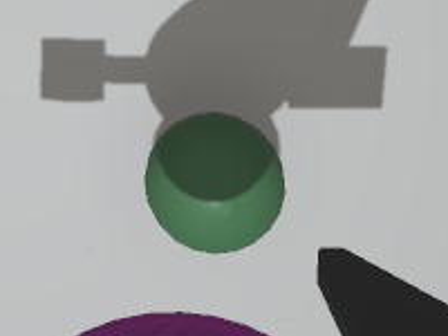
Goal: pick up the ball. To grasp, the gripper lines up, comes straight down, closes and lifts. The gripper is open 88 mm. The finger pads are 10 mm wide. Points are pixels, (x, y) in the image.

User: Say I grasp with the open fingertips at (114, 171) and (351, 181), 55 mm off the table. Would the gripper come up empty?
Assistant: Yes.
